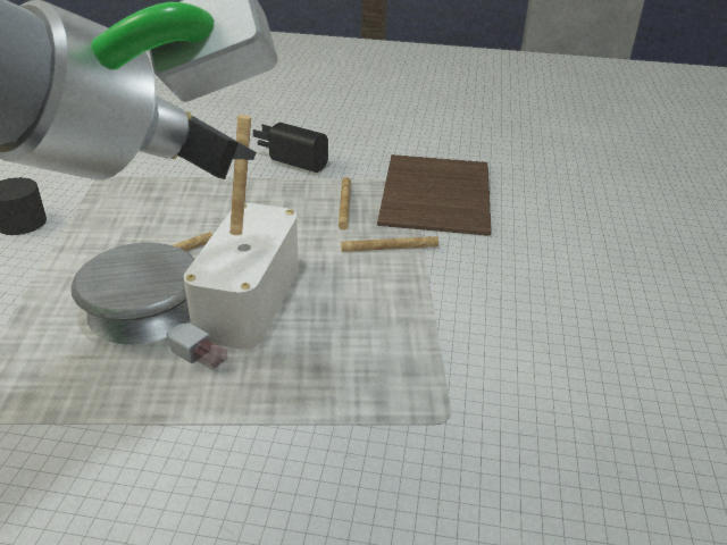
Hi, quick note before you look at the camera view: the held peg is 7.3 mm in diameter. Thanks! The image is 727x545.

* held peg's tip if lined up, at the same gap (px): (242, 230)
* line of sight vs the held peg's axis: 65°
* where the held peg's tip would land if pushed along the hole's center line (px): (237, 250)
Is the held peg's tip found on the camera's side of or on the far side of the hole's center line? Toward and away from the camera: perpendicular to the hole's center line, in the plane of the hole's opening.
camera's side
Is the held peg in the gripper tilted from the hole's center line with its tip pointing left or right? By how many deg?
left, 8°
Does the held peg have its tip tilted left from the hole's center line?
yes
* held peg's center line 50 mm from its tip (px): (242, 148)
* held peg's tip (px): (236, 232)
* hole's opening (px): (244, 247)
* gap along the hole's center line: 12.0 mm
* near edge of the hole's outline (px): (244, 251)
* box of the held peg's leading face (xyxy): [229, 230, 242, 235]
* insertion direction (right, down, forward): [-0.03, 0.81, 0.58]
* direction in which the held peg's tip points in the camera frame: [-0.15, 0.88, 0.45]
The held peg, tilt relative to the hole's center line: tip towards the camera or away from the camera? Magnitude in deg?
towards, 7°
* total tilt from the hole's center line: 11°
